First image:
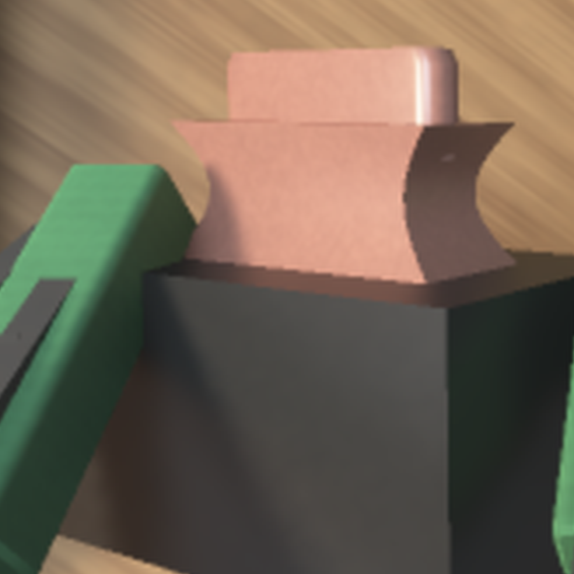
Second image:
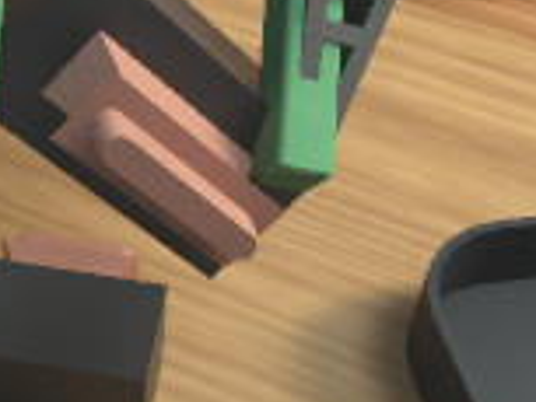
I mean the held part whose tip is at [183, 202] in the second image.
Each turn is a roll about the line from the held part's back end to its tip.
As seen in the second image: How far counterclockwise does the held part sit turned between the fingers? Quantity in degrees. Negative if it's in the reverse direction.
-27
